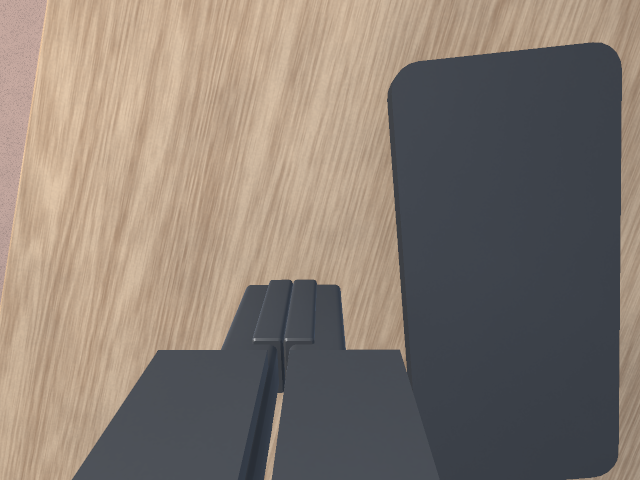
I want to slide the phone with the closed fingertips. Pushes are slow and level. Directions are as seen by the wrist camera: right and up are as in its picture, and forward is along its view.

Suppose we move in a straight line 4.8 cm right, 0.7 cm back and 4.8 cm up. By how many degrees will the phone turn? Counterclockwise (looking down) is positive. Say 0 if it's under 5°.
-23

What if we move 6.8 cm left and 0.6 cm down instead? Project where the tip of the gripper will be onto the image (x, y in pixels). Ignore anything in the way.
(82, 321)
